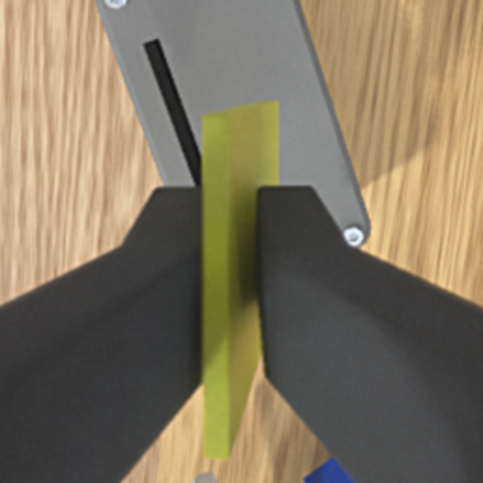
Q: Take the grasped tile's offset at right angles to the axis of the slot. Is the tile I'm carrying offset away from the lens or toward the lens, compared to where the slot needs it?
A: It's offset away from the lens.
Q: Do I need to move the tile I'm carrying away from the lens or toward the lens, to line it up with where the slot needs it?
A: I need to move it toward the lens.
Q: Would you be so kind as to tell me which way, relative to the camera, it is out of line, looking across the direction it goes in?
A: Away from the camera
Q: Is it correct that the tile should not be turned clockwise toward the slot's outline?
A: Yes
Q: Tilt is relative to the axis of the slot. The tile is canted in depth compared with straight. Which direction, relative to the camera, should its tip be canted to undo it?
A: Toward the camera
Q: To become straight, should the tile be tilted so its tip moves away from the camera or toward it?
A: It should be tilted so its tip moves toward the camera.
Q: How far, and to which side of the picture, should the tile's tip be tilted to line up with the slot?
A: 10° to the left
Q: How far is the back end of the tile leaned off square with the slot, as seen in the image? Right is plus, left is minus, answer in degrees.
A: -10°
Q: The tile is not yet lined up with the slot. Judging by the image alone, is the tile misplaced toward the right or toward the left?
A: Toward the right
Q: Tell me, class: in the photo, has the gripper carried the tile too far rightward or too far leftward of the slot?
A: It has carried it too far rightward.
